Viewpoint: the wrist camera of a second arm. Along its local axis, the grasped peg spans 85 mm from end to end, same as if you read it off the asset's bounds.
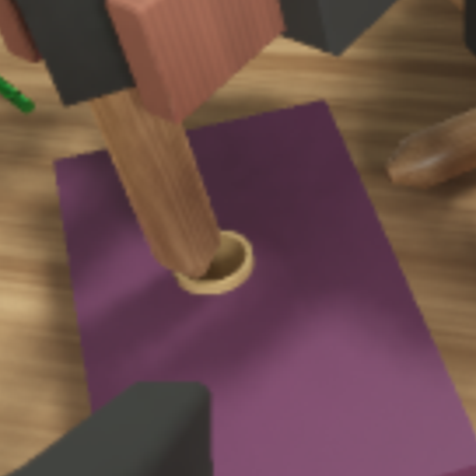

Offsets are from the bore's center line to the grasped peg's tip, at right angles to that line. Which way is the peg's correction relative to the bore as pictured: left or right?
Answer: Right
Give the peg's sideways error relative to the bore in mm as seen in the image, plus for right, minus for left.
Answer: -3.4 mm
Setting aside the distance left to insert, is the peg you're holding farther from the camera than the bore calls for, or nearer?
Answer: Nearer
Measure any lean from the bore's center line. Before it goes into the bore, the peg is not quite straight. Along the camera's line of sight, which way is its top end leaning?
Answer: Toward the camera
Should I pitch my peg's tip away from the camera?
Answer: No.
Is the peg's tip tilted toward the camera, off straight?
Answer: No.
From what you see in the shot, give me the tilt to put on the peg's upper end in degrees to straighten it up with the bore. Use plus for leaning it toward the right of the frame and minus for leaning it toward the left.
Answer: 4.9°
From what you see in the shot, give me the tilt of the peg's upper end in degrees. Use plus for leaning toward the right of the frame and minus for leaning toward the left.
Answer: -4.9°
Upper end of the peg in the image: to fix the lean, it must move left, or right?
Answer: right
